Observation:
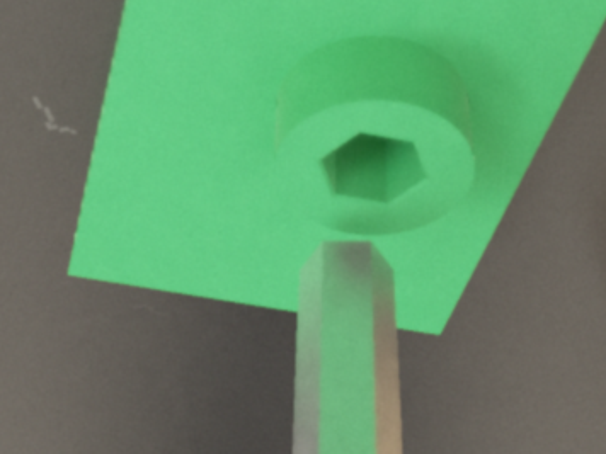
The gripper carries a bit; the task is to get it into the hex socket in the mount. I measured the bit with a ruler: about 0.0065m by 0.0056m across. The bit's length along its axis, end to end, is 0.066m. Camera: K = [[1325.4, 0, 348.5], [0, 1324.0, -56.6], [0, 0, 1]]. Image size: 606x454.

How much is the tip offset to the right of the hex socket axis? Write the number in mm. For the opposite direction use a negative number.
-1.9

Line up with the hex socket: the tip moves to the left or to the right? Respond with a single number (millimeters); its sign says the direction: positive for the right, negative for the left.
1.9
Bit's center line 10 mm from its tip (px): (347, 384)
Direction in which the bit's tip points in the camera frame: [0.00, -0.54, 0.84]

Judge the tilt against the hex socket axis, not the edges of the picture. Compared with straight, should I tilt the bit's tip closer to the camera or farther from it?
Closer to the camera.

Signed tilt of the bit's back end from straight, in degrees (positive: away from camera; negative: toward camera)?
-6.0°
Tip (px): (346, 265)

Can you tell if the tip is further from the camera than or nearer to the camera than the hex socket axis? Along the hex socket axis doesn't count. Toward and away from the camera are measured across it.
Further

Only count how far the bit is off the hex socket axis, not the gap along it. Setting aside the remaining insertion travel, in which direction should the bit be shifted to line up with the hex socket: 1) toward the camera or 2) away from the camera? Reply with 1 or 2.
1
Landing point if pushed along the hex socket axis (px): (346, 239)

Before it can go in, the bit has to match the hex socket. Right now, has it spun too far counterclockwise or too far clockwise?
counterclockwise

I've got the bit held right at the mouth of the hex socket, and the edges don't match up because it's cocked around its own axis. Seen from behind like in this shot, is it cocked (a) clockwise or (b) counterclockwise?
b
